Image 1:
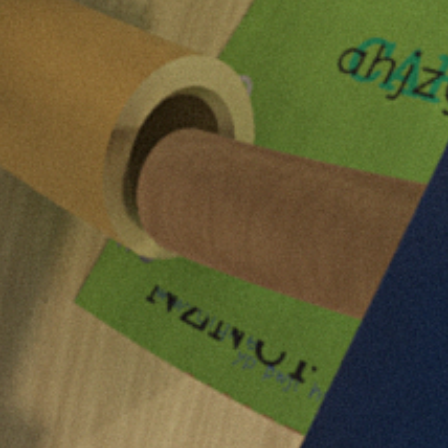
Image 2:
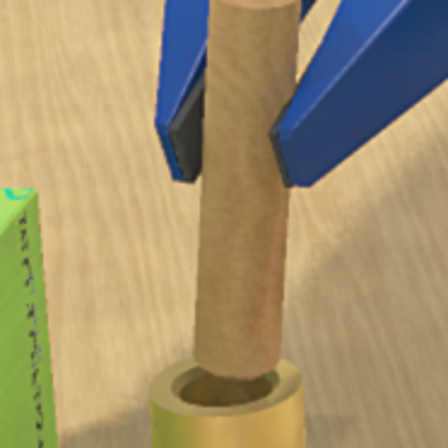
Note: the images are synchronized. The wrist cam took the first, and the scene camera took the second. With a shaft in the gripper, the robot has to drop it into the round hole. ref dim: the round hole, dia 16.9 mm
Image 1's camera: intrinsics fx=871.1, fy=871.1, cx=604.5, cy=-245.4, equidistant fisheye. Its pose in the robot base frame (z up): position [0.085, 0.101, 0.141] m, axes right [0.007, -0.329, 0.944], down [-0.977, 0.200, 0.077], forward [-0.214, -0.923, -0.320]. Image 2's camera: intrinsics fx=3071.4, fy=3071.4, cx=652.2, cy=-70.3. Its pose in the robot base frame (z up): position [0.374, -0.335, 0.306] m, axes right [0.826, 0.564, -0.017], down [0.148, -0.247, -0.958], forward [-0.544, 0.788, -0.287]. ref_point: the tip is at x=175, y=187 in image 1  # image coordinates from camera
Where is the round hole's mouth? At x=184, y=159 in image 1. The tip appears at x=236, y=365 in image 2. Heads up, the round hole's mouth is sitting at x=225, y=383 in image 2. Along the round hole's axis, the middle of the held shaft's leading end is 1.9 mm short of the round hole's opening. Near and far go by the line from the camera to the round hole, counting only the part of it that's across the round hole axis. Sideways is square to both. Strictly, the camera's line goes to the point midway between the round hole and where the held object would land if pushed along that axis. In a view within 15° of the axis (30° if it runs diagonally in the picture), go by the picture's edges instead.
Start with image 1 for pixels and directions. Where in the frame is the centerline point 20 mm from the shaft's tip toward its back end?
x=297, y=226

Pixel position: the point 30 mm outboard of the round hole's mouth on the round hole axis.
x=382, y=241

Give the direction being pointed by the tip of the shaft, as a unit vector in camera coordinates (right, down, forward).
[-0.94, 0.06, 0.34]

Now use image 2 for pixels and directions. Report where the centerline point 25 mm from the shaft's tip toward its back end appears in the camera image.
x=242, y=244

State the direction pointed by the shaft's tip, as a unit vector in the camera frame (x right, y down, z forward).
[-0.10, 0.93, 0.36]

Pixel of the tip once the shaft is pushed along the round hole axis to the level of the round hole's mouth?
x=236, y=374

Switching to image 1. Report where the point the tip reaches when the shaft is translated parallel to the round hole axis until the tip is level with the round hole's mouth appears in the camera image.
x=164, y=181

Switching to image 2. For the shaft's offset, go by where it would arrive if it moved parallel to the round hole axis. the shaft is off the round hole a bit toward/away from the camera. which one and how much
away, 3.6 mm

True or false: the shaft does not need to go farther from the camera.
True

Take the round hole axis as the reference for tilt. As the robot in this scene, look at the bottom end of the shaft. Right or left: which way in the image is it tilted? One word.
left

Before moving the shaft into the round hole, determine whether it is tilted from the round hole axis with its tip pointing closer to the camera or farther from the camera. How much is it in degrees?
5.7 deg farther

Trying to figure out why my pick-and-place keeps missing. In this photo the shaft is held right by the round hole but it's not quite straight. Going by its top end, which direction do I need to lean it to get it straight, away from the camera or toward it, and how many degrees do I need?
Away from the camera, 5.7°

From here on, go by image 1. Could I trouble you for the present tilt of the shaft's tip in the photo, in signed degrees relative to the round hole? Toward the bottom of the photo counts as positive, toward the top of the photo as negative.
+5.2°

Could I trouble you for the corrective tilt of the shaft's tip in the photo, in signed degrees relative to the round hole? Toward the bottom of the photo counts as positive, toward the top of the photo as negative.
-5.2°

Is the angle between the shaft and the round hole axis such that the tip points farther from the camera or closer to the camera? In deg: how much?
6.1 deg farther

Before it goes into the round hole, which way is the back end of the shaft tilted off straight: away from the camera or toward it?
The back end is tilted 6.1° toward the camera.

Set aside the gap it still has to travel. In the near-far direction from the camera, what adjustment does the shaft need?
Move it farther from the camera.
